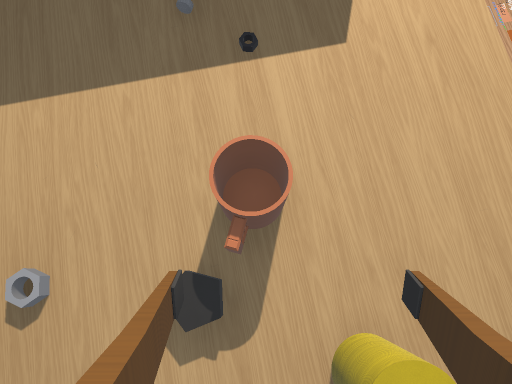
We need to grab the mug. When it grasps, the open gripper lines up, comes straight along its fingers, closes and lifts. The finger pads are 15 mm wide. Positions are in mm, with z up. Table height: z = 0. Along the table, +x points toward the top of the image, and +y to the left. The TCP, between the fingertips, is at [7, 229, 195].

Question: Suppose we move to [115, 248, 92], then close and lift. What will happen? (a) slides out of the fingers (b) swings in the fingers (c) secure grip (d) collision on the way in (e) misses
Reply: e

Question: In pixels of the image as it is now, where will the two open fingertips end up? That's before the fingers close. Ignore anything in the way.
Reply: [192, 143] and [313, 143]

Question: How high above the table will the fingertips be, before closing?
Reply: 92 mm

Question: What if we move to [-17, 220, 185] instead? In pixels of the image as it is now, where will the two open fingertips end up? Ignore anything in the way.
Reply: [203, 337] and [417, 338]

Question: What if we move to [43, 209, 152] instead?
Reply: [234, 219] and [400, 219]

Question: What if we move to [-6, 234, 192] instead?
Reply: [171, 315] and [392, 315]

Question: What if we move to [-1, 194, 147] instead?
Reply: [260, 295] and [429, 295]
